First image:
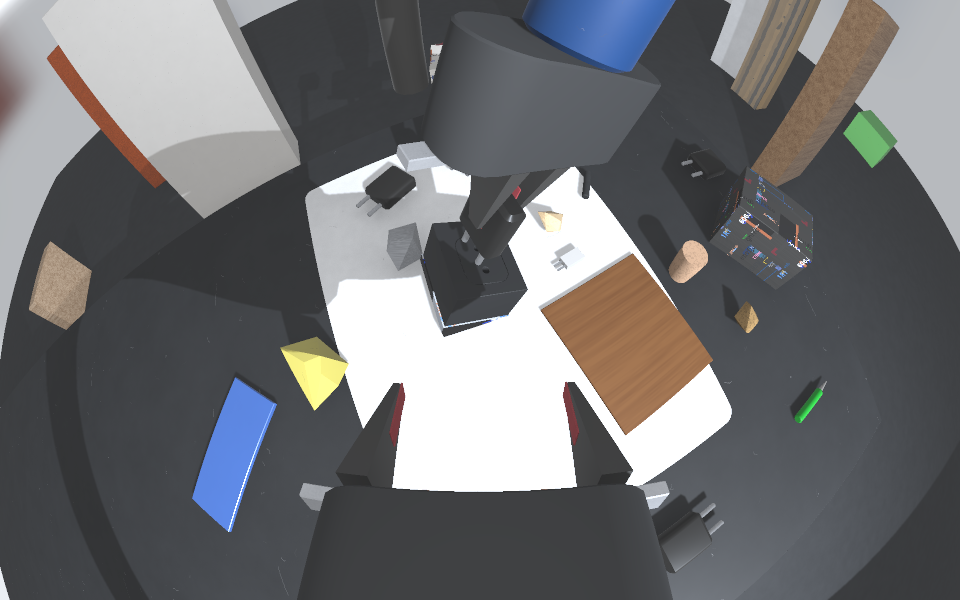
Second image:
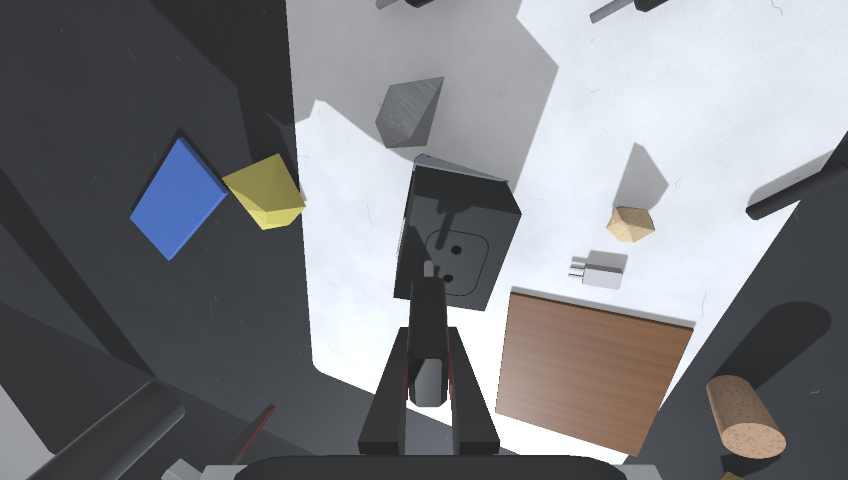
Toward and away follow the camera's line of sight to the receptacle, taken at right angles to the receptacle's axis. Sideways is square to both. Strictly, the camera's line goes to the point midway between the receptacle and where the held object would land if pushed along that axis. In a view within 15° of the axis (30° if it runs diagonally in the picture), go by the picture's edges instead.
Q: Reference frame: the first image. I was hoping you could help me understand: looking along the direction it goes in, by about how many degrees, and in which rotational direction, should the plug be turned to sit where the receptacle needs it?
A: 12° clockwise
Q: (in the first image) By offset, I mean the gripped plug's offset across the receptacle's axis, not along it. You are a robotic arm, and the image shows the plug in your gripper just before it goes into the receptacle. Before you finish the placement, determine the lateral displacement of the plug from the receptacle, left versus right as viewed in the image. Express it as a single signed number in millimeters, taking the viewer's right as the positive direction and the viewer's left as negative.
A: -9 mm
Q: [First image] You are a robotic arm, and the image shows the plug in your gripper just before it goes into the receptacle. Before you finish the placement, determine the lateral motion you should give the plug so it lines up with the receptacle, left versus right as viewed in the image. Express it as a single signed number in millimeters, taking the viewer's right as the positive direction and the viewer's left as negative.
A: +9 mm
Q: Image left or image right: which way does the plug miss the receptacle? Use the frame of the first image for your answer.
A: Image left
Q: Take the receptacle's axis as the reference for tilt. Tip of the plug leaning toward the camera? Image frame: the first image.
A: No
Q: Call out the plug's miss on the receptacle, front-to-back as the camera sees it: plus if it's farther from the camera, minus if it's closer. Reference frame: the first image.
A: -9 mm
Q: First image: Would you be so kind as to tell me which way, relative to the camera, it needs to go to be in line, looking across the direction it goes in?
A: Away from the camera
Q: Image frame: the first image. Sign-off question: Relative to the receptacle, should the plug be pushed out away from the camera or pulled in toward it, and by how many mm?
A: Out away from the camera, 9 mm
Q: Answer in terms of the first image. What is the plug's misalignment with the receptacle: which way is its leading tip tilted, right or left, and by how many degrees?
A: Left, 2 degrees
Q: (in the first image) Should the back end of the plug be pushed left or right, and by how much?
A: Left, 2°
